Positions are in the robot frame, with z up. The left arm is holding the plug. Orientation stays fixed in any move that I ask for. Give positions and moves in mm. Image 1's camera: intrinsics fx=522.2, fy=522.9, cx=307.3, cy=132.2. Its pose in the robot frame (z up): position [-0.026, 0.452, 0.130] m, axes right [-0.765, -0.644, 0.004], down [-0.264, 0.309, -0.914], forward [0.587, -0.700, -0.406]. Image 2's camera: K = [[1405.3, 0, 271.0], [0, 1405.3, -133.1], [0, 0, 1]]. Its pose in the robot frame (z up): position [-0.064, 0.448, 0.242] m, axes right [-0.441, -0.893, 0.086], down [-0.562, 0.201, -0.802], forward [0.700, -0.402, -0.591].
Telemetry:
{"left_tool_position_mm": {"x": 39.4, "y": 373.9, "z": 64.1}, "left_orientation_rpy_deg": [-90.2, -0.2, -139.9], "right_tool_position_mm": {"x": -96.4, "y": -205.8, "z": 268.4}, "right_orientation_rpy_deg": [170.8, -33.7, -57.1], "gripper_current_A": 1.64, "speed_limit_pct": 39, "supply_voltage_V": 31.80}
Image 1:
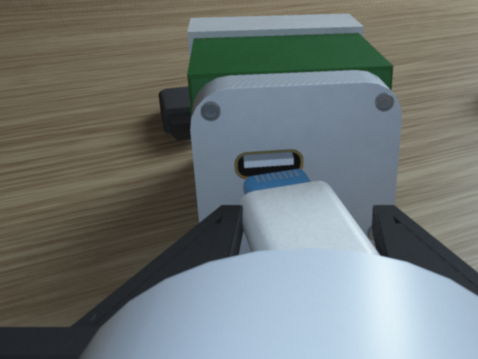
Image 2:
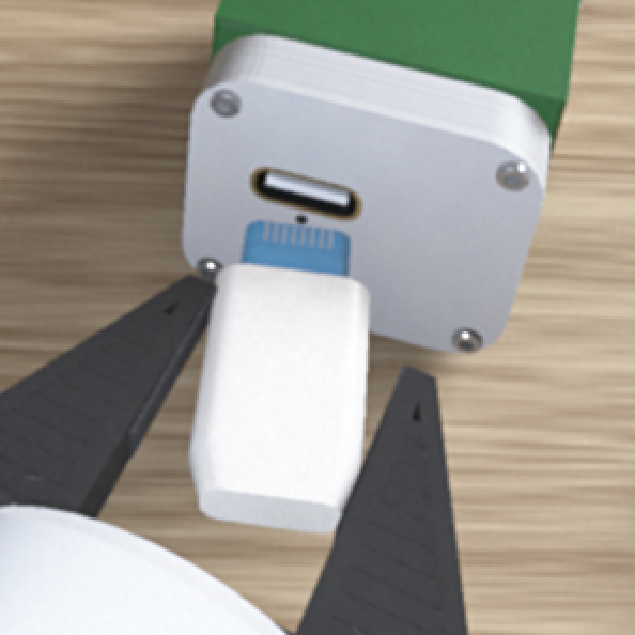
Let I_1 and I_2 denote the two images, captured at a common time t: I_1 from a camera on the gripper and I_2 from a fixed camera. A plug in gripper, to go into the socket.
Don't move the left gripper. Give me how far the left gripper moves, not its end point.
{"x": 0.0, "y": 0.0, "z": 0.0}
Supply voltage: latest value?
31.80 V
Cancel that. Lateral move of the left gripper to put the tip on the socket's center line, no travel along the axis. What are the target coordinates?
{"x": 39.9, "y": 374.5, "z": 65.6}
